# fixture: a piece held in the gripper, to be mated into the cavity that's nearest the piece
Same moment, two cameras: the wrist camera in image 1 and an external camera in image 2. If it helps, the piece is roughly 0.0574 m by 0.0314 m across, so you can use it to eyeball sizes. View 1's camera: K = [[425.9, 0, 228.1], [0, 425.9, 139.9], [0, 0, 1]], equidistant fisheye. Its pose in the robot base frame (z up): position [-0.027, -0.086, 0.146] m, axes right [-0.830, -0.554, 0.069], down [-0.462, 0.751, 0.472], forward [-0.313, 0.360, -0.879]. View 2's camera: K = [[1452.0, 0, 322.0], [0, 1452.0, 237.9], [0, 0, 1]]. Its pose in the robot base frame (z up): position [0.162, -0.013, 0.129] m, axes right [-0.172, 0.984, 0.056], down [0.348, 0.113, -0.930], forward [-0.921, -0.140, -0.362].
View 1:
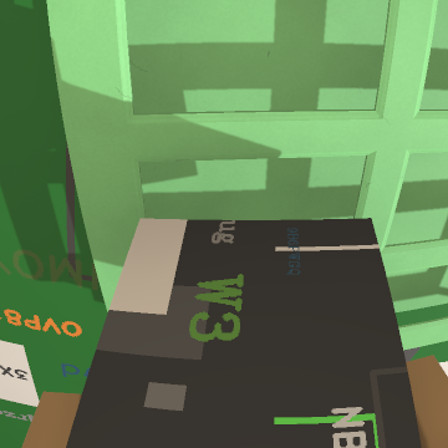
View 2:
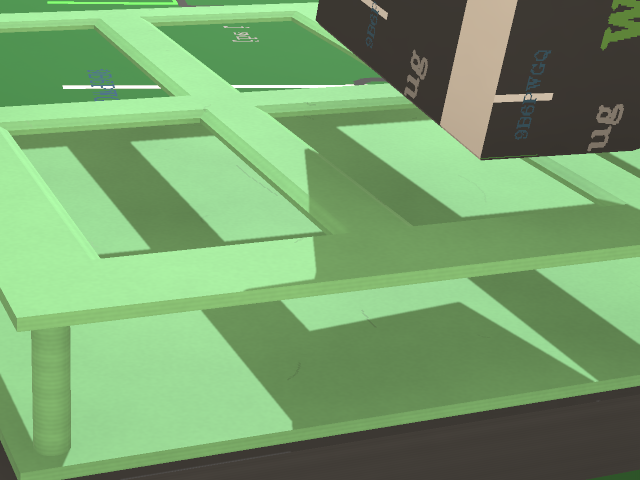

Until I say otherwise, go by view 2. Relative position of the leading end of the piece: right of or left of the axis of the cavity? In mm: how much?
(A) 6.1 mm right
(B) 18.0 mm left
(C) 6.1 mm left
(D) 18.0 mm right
A
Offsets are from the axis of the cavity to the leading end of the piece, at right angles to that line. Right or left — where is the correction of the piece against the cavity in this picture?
Left
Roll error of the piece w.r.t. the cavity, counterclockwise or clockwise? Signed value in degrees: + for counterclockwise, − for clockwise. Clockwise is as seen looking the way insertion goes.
4
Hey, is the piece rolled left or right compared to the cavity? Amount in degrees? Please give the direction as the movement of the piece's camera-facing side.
right, 4°
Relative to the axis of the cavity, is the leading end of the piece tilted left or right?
left
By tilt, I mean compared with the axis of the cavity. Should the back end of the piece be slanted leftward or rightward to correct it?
It should be slanted leftward.
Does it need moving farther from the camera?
No.
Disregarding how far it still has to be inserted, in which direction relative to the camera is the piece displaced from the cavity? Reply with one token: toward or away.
away
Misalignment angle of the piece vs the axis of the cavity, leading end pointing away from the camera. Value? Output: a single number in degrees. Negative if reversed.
6
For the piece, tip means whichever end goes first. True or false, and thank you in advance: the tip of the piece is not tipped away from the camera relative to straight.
False
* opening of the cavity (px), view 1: [254, 215]
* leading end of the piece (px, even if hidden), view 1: [255, 261]
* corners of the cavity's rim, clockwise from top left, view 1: [138, 164], [368, 156], [347, 253], [151, 263]
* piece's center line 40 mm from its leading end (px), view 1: [249, 398]
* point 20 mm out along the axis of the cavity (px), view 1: [264, 265]
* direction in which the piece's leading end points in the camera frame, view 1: [0.08, -0.52, 0.85]
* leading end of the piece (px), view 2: [467, 84]
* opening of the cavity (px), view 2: [426, 151]
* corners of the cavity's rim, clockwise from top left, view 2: [267, 108], [435, 97], [611, 200], [414, 220]
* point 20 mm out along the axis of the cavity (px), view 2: [435, 38]
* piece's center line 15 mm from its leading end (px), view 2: [486, 2]
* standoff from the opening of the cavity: 11.7 mm
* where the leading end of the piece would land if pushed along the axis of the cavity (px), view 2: [461, 149]
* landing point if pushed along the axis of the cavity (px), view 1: [251, 233]
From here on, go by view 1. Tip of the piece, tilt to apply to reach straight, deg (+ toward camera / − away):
-2°
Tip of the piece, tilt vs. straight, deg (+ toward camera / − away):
2°
